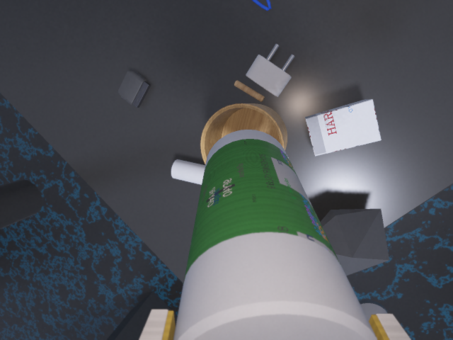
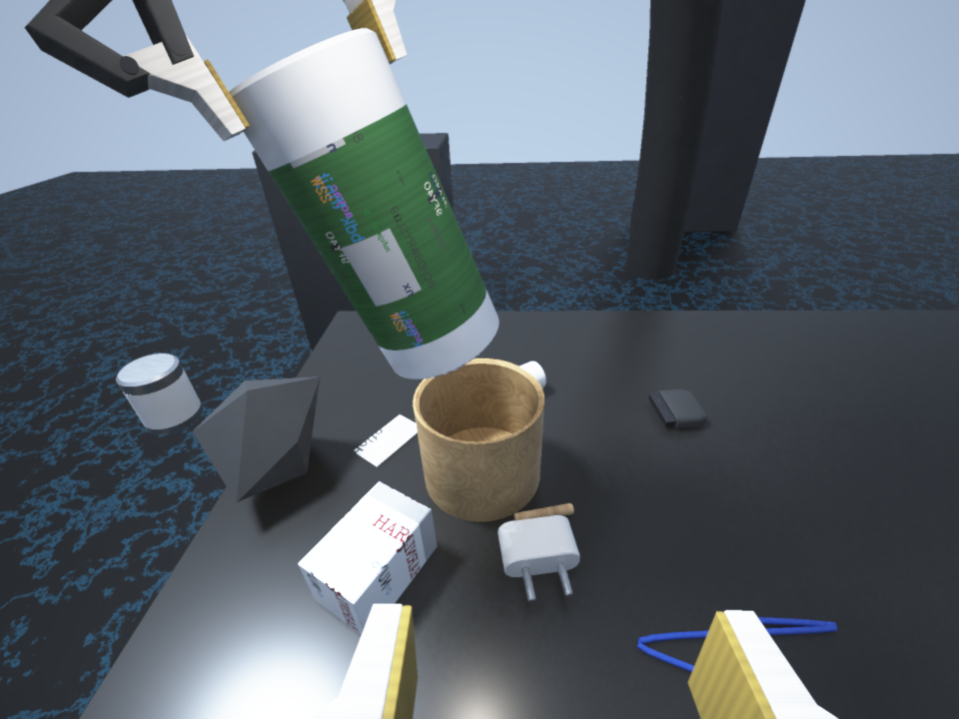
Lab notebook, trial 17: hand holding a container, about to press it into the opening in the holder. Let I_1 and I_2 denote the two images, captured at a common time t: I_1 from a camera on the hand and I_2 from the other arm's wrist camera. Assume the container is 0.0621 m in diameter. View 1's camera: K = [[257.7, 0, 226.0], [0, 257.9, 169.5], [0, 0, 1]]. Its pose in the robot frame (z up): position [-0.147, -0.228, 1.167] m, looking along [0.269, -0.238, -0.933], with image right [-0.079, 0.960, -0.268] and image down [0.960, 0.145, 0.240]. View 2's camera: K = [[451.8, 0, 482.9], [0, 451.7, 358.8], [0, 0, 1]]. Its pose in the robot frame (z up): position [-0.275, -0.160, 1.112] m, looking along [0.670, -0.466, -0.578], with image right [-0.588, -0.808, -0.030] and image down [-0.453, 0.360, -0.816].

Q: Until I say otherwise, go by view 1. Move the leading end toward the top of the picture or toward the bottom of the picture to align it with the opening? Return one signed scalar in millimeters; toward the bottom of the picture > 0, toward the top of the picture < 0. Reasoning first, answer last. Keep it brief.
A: Leading end at (246, 168), opening at (240, 147)
Gap along the axis ≈ 39.4 mm
Pushed straight in, it lands at (255, 157)
Its miss has a component of 9.5 px toward the bottom of the picture
Scale that way ≈ 1.09 px/mm
Offset = 9.5 / 1.09 = 8.7 mm
Final answer: -8.7
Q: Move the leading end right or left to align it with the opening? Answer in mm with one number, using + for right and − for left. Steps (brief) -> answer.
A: Leading end at (246, 168), opening at (240, 147)
Gap along the axis ≈ 39.4 mm
Pushed straight in, it lands at (255, 157)
Its miss has a component of 15.0 px right
Scale that way ≈ 1.09 px/mm
Offset = 15.0 / 1.09 = 13.8 mm
Final answer: -13.8
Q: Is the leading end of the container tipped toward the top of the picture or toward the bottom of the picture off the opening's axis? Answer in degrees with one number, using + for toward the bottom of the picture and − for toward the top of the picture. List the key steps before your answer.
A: Leading end at (246, 168)
50 mm back along its center line: (251, 206)
If it were straight, that would be at (229, 188)
The difference has a component of 18.3 px toward the bottom of the picture
At about 1.62 px/mm, that's 18.3 / 1.62 = 11.3 mm
Its back end leans asin(11.3 / 50) = 13° that way, so its leading end points toward the top of the picture
Final answer: -13
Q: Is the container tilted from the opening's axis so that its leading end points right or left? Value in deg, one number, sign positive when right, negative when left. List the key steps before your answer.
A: Leading end at (246, 168)
50 mm back along its center line: (251, 206)
If it were straight, that would be at (229, 188)
The difference has a component of 21.4 px right
At about 1.69 px/mm, that's 21.4 / 1.69 = 12.7 mm
Its back end leans asin(12.7 / 50) = 15° that way, so its leading end points left
Final answer: -15
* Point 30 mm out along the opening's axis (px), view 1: (232, 153)
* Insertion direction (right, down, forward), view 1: [0.27, -0.24, 0.93]
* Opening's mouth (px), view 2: (478, 395)
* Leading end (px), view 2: (446, 342)
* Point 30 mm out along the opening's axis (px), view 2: (476, 353)
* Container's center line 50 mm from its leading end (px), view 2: (402, 260)
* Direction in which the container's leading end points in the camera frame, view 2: [0.37, 0.76, 0.53]
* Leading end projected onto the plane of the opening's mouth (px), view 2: (451, 399)
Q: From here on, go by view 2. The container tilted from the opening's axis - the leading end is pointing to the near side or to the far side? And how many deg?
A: Near side, 2°
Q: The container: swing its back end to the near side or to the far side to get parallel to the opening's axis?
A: Near side
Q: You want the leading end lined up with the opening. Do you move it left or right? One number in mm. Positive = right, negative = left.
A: 16.2
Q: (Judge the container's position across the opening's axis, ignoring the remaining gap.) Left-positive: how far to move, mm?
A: -16.2 mm
